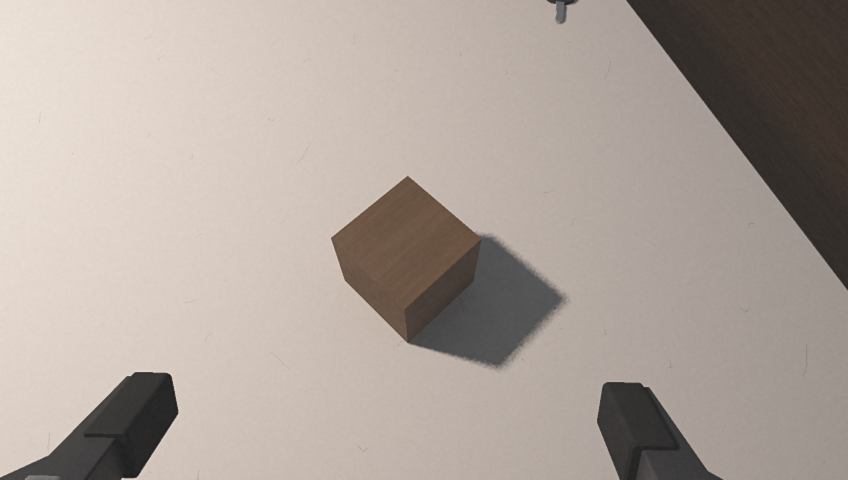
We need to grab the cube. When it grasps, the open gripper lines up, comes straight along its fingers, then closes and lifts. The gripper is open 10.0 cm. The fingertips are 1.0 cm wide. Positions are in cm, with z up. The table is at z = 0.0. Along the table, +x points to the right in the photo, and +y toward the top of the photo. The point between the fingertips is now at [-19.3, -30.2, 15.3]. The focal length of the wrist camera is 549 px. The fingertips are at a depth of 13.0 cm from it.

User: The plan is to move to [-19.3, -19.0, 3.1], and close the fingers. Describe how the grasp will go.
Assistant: It's held firmly, and lifts cleanly.

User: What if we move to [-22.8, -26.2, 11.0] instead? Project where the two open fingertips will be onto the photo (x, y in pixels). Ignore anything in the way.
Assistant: [148, 302] and [442, 308]
